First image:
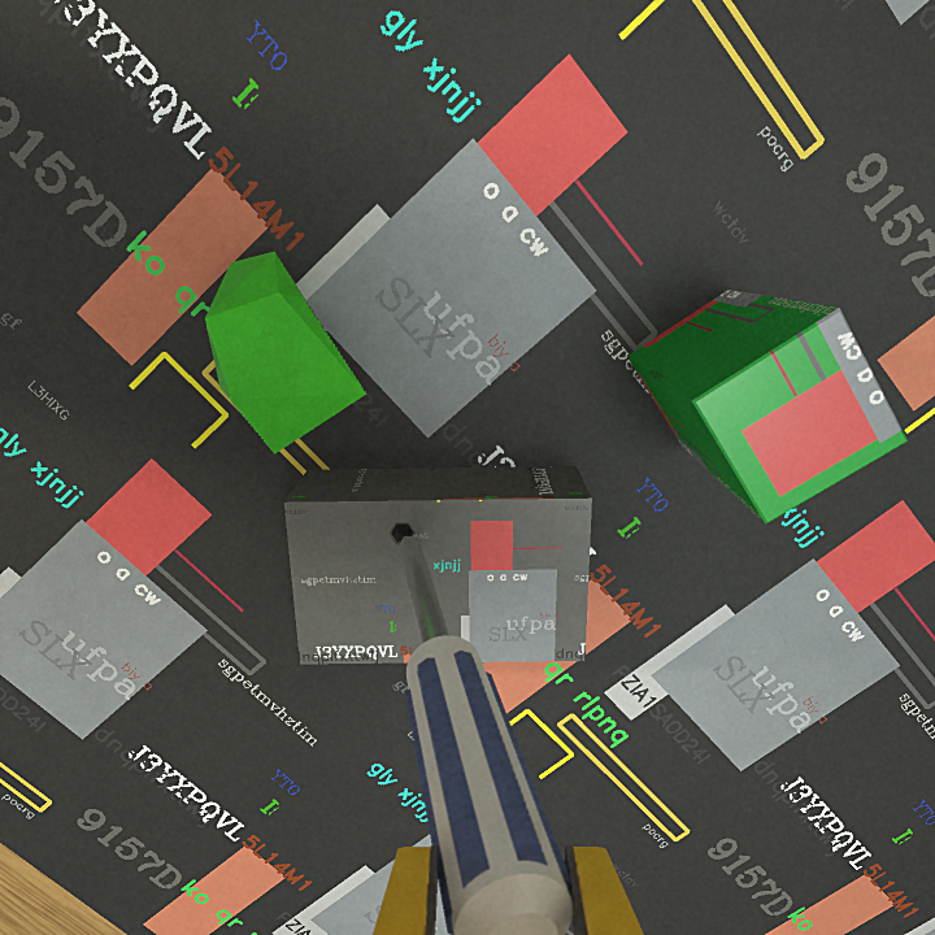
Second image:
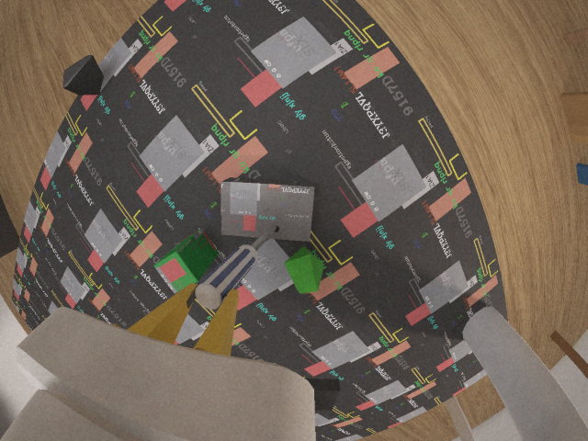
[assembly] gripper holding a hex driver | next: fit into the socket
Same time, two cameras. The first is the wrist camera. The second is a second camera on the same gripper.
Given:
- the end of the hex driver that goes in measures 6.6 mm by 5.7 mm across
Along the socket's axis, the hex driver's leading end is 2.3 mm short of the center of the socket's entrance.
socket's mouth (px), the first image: (402, 533)
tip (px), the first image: (409, 544)
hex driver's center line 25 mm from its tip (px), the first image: (419, 581)
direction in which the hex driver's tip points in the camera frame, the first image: [-0.19, -0.29, 0.94]
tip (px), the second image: (273, 227)
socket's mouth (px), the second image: (275, 229)
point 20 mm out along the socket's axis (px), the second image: (273, 236)
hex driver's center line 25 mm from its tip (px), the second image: (265, 235)
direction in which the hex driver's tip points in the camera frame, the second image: [0.22, -0.28, 0.93]
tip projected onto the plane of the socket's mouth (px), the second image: (273, 226)
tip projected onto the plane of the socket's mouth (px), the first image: (409, 541)
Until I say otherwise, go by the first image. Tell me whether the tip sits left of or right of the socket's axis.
right
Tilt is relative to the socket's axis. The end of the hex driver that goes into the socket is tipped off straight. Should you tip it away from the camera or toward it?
toward
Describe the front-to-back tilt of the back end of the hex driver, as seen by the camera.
Leaning toward the camera
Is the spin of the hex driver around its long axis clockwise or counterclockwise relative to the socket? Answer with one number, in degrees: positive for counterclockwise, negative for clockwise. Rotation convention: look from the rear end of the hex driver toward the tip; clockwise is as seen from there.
-1
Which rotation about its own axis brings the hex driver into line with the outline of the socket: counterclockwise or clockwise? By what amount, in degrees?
counterclockwise, 1 deg
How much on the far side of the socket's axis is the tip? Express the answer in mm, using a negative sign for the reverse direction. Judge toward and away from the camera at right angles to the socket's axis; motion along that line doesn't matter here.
2.0
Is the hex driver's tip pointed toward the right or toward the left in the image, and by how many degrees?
Toward the left, 11°
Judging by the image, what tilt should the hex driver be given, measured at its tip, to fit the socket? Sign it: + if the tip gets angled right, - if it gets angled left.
11°
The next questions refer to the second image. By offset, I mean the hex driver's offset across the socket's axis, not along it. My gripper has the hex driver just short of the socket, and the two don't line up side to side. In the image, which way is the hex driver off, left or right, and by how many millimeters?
Left, 2.8 mm
